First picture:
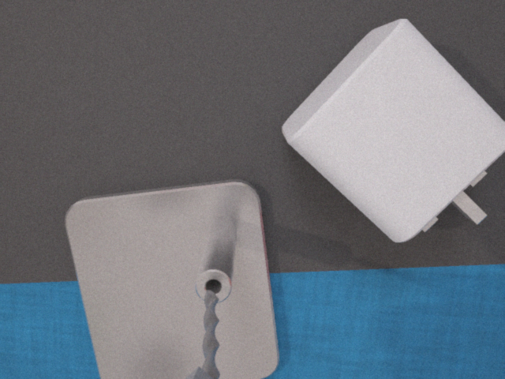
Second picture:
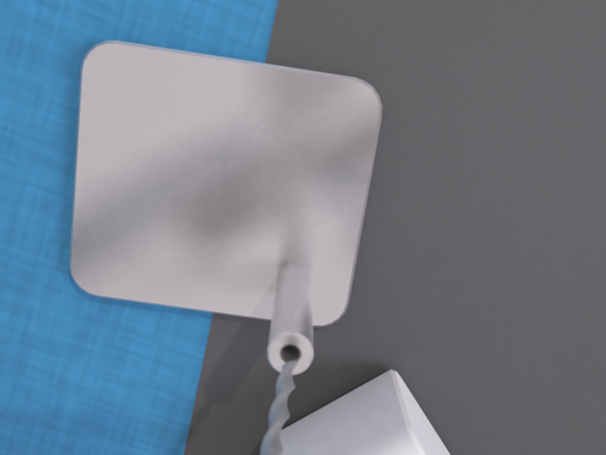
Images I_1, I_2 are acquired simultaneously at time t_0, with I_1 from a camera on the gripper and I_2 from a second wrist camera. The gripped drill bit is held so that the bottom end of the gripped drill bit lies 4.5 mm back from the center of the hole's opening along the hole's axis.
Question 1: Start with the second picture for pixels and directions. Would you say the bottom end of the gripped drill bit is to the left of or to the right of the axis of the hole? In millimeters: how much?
0.1 mm right
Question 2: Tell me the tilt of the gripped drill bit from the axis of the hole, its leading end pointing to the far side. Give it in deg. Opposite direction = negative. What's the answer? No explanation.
-3
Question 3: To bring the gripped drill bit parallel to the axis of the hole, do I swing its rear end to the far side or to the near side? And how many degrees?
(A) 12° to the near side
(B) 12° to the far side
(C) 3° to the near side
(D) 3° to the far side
C
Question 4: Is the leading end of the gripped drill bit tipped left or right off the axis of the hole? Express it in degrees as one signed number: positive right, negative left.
5
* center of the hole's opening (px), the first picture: [213, 287]
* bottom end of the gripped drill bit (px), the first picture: [211, 294]
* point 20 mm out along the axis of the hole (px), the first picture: [205, 327]
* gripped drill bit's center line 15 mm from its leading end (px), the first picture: [211, 329]
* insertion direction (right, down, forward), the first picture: [0.00, -0.24, 0.97]
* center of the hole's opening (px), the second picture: [290, 354]
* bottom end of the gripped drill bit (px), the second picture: [290, 365]
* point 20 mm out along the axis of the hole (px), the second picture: [287, 407]
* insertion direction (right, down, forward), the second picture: [0.00, -0.24, 0.97]
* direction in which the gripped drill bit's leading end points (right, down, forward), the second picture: [0.09, -0.29, 0.95]
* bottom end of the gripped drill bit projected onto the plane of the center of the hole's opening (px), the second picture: [290, 354]
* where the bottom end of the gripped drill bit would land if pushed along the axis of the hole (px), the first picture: [213, 287]
